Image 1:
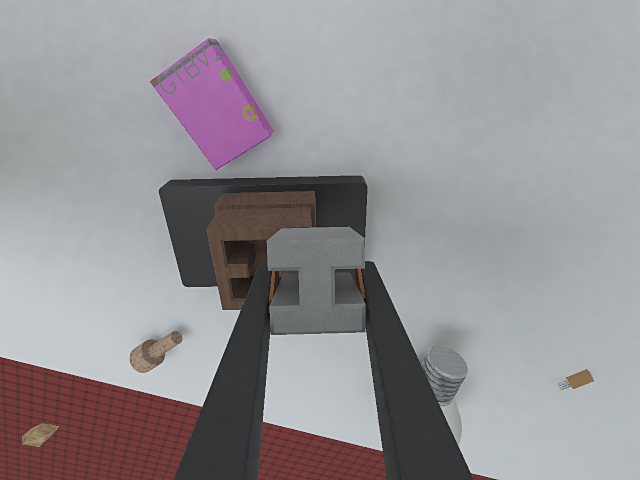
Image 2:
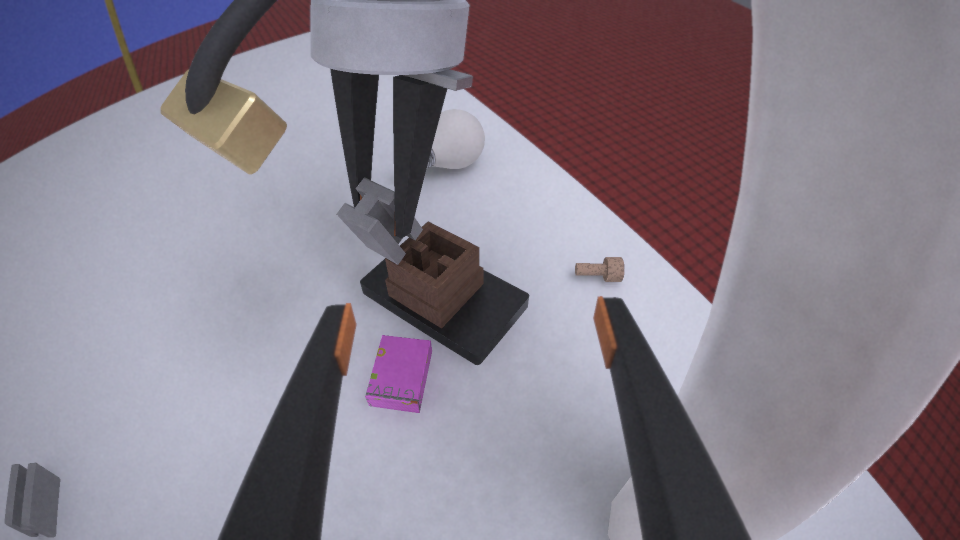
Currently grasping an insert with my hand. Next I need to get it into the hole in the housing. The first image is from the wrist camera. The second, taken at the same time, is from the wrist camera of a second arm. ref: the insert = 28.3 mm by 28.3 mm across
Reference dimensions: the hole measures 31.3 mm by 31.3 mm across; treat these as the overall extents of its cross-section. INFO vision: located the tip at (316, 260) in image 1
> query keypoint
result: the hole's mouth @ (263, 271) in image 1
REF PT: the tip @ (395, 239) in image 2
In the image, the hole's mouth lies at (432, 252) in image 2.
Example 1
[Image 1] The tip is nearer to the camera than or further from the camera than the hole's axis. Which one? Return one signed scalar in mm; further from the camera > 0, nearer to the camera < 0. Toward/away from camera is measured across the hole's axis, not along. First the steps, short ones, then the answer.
Image 1: tip at (316, 260), hole at (263, 271)
Image 2: tip at (395, 239), hole at (432, 252)
Let g be the gap along the axis, d the offset away from image 1's camera, and s the offset to the right in image 1
s ≈ 22.3 mm
In image 1 it looks -9.6 mm out along the axis: 0.57 g + 0.82 d - 0.1 s = -9.6
In image 2 it looks -23.4 mm across the axis (right is positive): 0.8 d - 0.59 s = -23.4
Solving: g = 5.5 mm, d = -12.8 mm
Final answer: -12.8
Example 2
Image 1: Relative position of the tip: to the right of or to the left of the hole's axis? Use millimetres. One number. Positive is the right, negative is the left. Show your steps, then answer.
Tip at (316, 260), hole at (263, 271)
Gap along the axis ≈ 5.2 mm
Pushed straight in, it lands at (316, 254)
Its miss has a component of 50.4 px to the right
Scale that way ≈ 2.26 px/mm
Offset = 50.4 / 2.26 = 22.3 mm
Final answer: 22.3
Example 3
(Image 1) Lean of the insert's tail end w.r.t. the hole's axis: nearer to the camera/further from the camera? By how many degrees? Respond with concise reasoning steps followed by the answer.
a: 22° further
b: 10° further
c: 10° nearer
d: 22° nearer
If it were straight, the insert would be seen about 32° from end-on
It's seen about 10° from end-on
Its tail end leans 32 - 10 = 22° nearer to the camera, so its tip points further from the camera
Final answer: d
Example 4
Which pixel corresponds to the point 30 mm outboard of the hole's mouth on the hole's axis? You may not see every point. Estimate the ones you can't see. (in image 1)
(251, 316)
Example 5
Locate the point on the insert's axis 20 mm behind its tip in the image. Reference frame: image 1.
(316, 270)
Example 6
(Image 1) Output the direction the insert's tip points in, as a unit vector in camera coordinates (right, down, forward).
[-0.01, -0.11, 0.99]
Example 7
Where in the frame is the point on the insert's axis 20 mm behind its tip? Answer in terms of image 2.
(383, 224)
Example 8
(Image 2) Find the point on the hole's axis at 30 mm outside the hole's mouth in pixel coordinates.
(428, 217)
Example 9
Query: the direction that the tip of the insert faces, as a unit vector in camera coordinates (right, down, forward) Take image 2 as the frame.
[0.23, 0.41, 0.88]
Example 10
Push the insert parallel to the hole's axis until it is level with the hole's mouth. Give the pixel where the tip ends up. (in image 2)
(396, 244)
